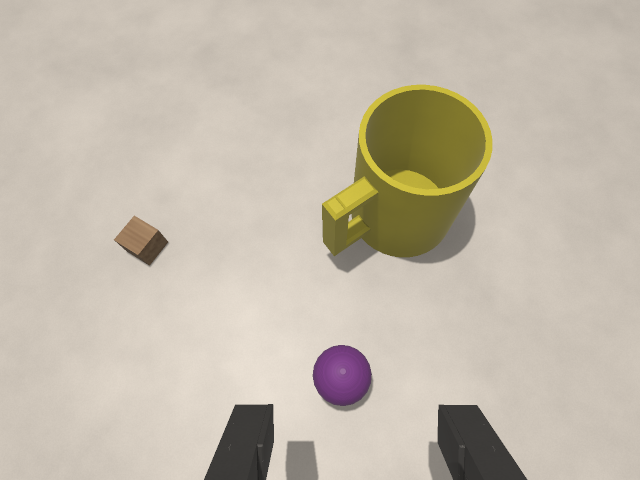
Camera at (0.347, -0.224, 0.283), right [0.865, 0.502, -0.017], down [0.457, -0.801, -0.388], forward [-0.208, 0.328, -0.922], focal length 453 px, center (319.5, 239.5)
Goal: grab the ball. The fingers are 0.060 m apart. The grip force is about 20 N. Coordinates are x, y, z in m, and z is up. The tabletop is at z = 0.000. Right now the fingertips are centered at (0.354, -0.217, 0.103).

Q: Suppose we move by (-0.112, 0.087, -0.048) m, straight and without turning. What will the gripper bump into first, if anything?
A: The mug
